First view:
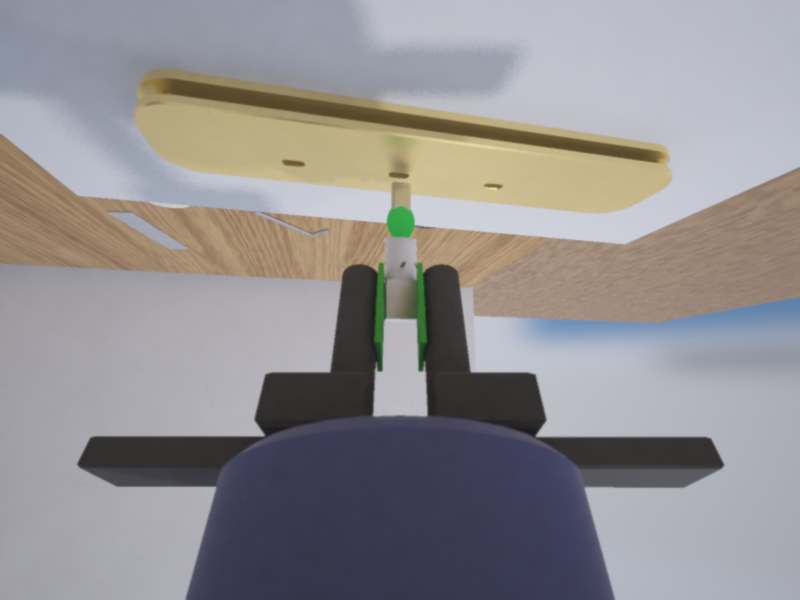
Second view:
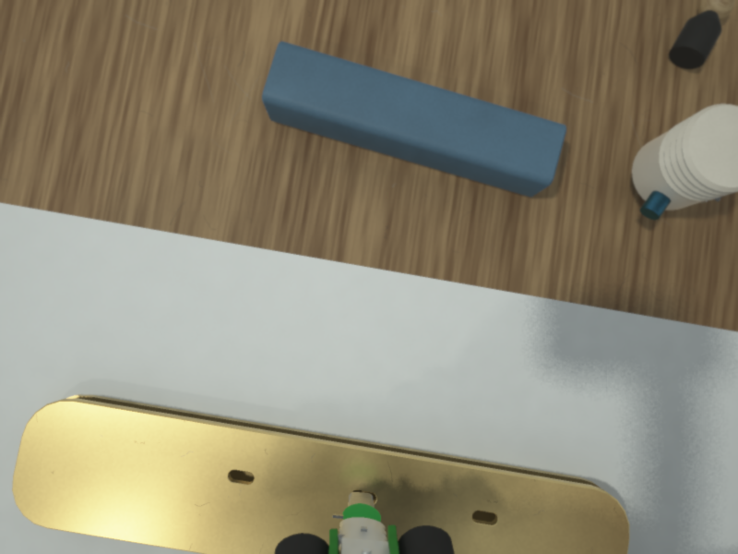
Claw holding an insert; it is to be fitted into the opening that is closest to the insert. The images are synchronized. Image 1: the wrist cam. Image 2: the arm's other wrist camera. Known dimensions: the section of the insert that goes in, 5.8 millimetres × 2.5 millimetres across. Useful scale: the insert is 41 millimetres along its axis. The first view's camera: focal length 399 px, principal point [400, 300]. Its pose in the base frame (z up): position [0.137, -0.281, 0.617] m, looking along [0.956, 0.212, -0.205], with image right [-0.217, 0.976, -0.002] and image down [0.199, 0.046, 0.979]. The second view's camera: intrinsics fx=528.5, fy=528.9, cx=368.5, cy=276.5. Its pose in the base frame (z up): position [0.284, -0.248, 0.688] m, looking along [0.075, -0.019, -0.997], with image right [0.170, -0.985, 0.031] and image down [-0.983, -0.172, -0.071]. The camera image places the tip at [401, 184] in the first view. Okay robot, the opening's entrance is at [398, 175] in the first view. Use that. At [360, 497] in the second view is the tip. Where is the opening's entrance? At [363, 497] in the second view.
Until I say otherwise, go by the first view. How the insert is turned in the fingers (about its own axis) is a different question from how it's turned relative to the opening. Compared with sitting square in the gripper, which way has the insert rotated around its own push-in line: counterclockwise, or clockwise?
It has rotated clockwise, by 8.6 degrees.
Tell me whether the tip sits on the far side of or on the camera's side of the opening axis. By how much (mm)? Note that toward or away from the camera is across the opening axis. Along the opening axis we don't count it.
1 mm to the far side
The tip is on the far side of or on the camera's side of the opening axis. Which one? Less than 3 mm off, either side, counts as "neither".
neither
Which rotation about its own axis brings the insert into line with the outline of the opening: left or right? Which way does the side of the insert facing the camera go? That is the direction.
Right
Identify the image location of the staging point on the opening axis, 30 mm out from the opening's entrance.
[398, 274]
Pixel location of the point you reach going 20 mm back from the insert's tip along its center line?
[400, 248]
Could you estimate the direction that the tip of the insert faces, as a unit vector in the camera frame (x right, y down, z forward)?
[0.00, -0.98, 0.20]
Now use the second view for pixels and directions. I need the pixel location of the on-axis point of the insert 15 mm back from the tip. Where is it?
[362, 522]
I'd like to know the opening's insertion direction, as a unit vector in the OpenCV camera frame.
[-0.03, 0.07, 1.00]
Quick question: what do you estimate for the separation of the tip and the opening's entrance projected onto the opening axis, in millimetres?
2
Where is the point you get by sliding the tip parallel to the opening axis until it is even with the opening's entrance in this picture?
[360, 494]
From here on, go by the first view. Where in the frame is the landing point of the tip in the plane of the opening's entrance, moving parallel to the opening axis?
[401, 177]
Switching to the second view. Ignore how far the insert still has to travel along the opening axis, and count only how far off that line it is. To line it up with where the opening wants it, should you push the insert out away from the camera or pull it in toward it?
Push out
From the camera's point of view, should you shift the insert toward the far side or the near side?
The far side
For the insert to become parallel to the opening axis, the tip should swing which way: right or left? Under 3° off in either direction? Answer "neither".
neither
